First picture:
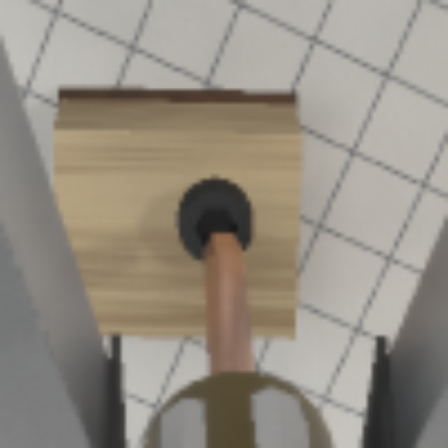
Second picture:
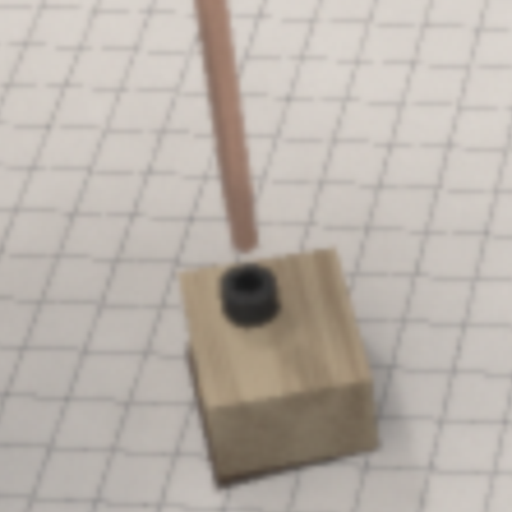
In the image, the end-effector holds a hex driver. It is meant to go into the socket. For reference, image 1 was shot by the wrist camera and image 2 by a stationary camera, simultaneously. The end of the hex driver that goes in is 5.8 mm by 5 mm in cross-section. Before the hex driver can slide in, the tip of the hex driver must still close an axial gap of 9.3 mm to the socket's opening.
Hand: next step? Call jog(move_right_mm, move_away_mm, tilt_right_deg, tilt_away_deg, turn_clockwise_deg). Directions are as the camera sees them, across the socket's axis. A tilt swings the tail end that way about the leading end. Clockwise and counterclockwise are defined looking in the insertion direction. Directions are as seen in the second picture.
jog(-0.5, -0.9, 0, 0, 1)
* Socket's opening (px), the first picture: (216, 228)
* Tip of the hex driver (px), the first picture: (223, 250)
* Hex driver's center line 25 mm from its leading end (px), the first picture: (227, 304)
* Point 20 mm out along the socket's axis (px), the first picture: (218, 268)
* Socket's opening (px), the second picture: (247, 282)
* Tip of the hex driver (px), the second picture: (245, 244)
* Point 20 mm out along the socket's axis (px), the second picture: (236, 207)
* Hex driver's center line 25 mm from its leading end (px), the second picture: (231, 146)
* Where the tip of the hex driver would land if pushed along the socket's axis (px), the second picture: (249, 278)
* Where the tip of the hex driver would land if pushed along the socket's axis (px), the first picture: (221, 232)
